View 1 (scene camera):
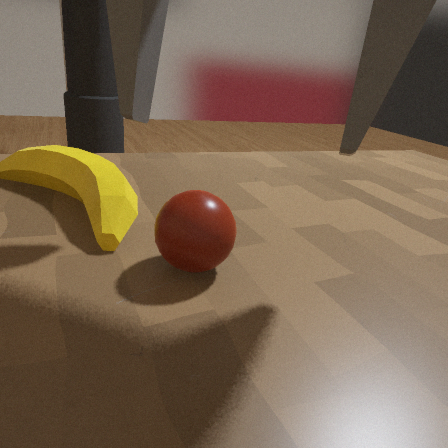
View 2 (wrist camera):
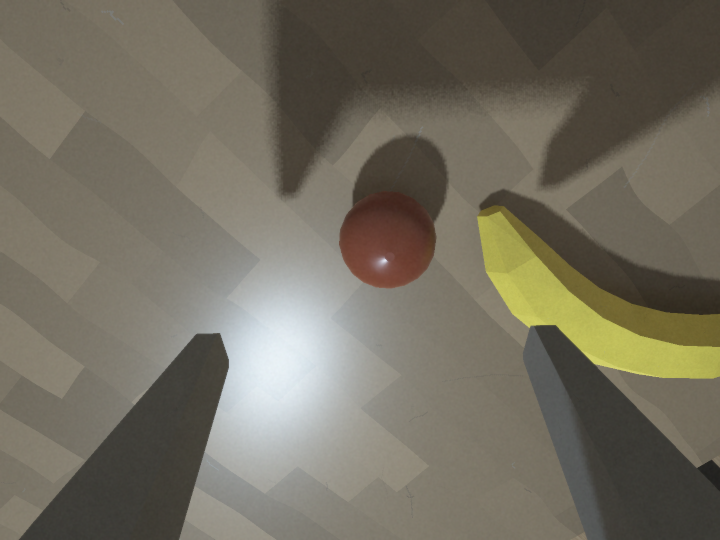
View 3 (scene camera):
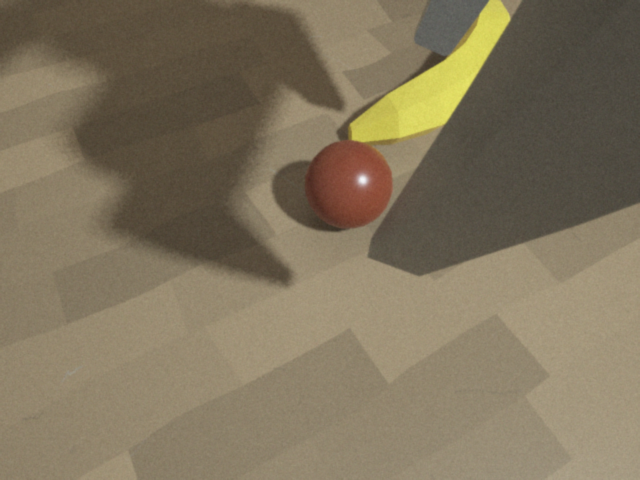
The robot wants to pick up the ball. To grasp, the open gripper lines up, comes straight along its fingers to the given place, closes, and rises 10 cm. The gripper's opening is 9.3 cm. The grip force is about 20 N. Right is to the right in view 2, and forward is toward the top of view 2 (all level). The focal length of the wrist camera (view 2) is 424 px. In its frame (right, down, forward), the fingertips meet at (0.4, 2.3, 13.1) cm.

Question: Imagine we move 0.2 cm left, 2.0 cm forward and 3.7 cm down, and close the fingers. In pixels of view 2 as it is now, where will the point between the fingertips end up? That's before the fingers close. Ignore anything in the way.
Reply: (368, 244)

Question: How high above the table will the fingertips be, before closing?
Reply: 2.1 cm

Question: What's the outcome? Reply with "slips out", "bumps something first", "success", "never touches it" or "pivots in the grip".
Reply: success

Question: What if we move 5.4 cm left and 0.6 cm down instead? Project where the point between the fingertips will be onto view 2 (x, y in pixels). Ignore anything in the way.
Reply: (208, 331)

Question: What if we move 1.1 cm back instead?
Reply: (373, 372)

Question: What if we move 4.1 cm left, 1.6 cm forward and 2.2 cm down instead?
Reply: (254, 268)

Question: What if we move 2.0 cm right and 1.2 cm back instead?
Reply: (435, 375)
